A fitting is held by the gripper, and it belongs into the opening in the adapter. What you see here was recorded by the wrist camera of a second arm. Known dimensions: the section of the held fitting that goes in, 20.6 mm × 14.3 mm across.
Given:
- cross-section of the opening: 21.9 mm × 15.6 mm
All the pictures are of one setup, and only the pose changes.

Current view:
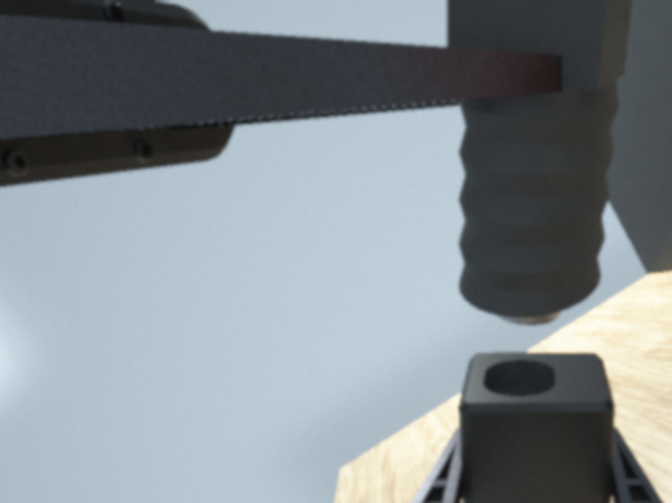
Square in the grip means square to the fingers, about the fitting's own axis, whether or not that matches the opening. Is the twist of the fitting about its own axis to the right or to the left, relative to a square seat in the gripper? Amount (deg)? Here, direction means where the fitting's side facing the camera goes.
right, 0.3°
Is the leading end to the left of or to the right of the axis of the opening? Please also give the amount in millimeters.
right, 2.5 mm

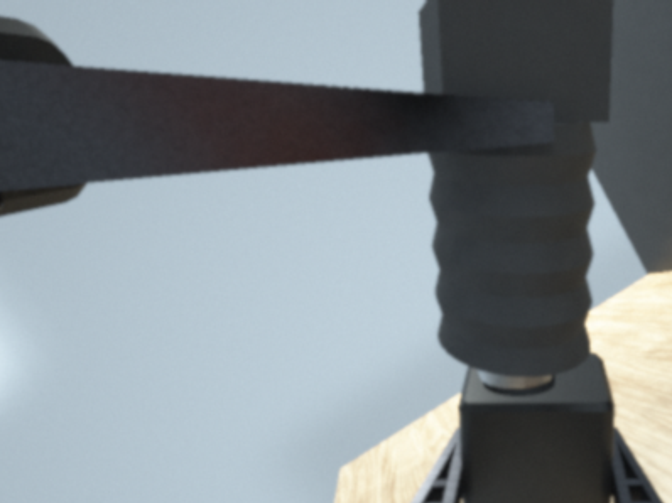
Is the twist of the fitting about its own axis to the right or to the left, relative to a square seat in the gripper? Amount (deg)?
right, 14.0°
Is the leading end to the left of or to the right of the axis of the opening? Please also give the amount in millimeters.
left, 1.3 mm

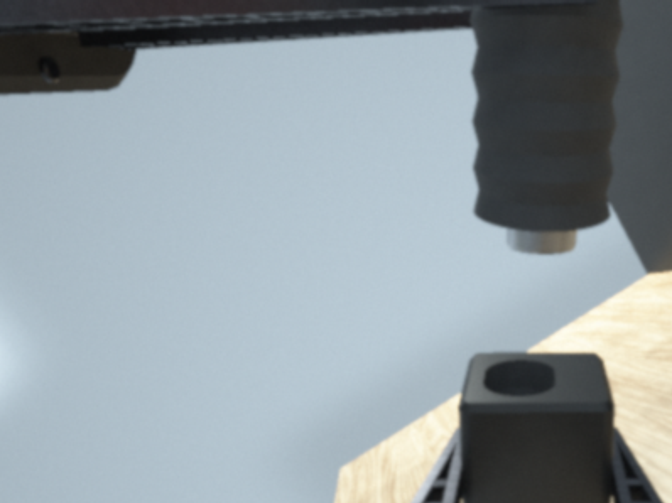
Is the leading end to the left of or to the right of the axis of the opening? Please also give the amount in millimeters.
right, 4.8 mm

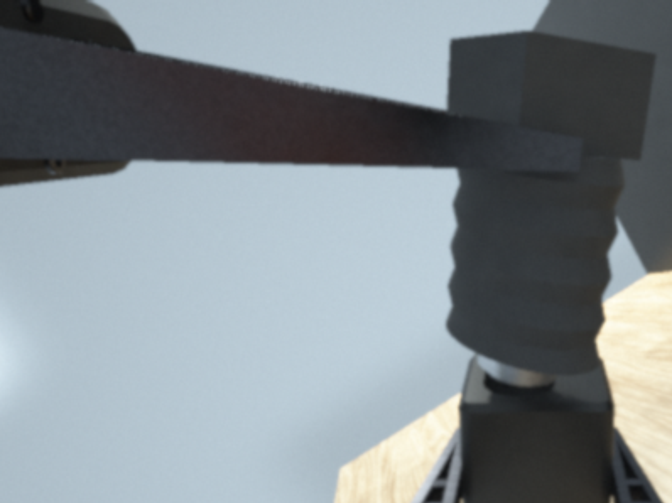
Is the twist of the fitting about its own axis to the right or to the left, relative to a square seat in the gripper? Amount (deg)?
right, 29.9°
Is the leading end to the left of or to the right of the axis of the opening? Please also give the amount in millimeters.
left, 0.6 mm

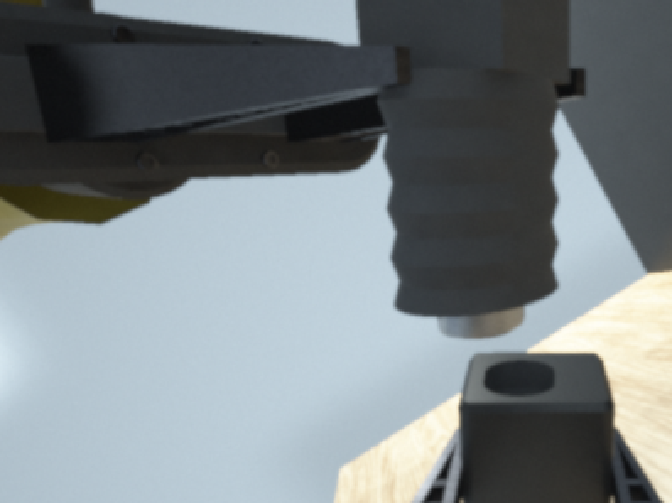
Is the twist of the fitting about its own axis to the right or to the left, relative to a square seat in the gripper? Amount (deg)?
right, 20.4°
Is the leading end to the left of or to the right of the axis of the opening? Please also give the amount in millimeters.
left, 7.4 mm

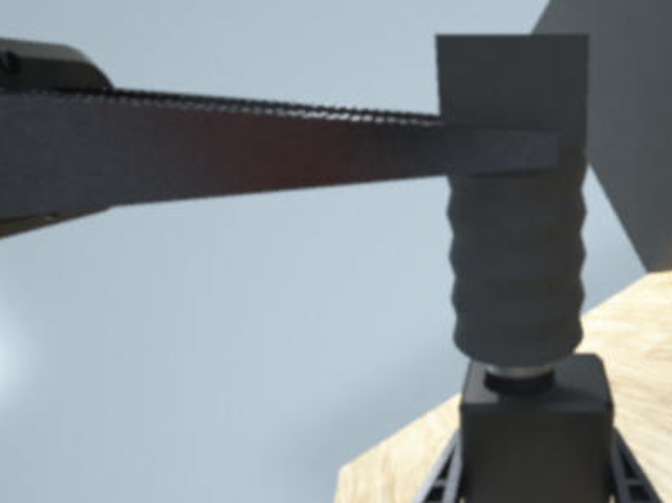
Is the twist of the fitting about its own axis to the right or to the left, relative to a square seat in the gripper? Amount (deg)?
0.0°
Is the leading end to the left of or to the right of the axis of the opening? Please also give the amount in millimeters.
0.0 mm

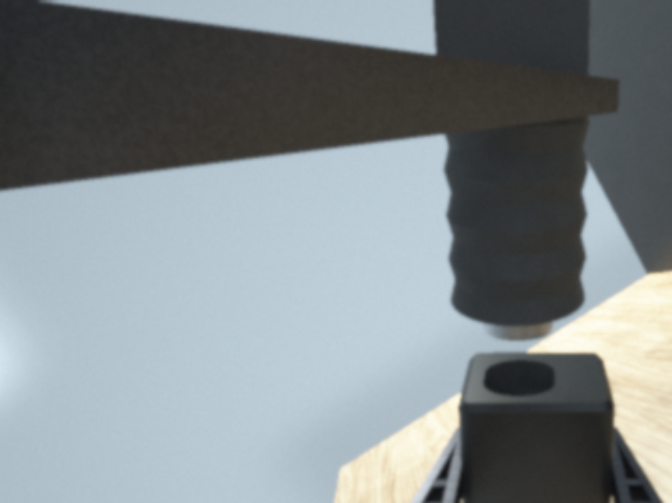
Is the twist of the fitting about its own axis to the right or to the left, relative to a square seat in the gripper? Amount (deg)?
left, 30.7°
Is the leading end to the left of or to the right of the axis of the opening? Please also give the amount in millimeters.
0.0 mm

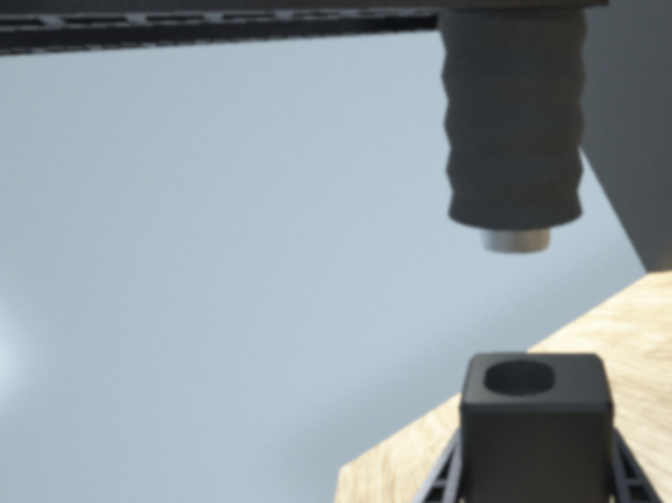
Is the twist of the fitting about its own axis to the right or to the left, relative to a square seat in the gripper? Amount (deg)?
left, 25.8°
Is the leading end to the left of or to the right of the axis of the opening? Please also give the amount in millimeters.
left, 0.3 mm
